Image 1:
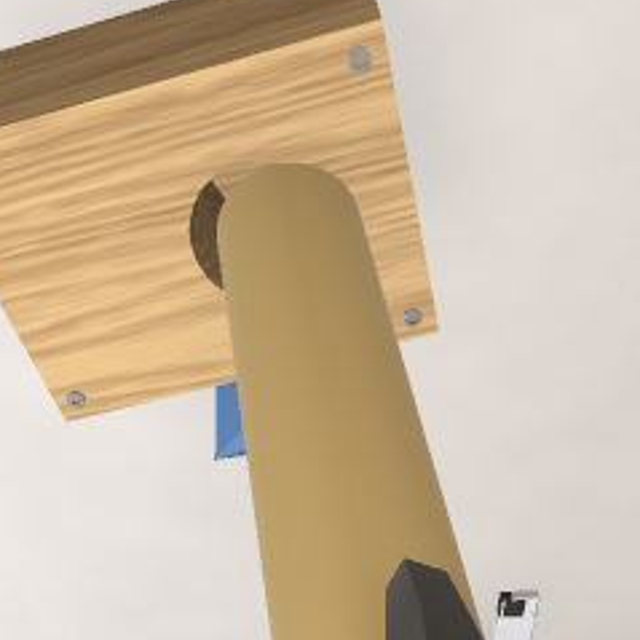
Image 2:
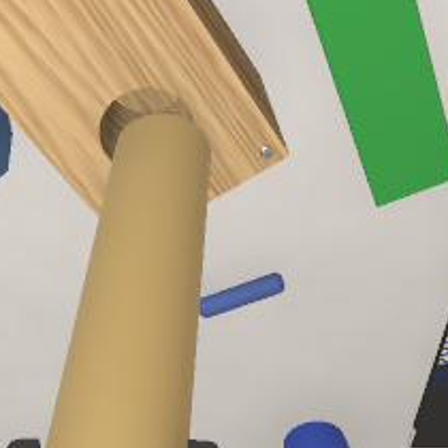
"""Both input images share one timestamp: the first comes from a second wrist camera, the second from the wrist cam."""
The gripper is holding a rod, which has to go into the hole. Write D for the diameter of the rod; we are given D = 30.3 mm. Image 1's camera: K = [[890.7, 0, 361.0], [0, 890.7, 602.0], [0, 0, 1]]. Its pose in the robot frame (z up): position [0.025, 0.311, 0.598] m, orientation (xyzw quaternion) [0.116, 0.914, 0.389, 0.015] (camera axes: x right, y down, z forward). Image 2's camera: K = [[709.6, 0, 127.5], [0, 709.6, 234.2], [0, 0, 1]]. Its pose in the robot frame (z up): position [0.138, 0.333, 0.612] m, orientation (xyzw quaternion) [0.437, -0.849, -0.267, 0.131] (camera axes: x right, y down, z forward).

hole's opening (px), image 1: (262, 237)
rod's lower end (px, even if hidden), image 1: (288, 229)
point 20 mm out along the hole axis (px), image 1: (260, 280)
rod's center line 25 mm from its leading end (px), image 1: (305, 304)
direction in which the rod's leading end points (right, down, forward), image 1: [-0.17, -0.82, 0.55]
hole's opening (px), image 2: (147, 133)
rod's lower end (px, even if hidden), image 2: (163, 150)
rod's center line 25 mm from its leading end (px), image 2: (155, 202)
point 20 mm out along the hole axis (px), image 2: (148, 163)
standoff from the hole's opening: 4 mm
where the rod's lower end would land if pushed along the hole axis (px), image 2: (163, 145)
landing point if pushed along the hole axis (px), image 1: (288, 221)
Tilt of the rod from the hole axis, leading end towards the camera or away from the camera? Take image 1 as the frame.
towards
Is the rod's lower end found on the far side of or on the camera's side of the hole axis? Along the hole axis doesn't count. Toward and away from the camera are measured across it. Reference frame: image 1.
camera's side
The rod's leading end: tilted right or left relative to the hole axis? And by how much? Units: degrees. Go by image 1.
7 deg left
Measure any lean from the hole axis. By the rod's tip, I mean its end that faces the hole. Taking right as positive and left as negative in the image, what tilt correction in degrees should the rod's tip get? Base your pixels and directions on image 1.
7°
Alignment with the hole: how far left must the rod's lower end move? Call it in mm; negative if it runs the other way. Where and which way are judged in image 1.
6
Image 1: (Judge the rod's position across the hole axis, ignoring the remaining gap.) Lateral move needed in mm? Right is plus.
-6 mm
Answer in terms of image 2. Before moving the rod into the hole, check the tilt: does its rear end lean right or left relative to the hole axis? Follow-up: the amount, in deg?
7 deg left
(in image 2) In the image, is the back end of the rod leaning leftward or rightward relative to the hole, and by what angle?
Leftward, 7°
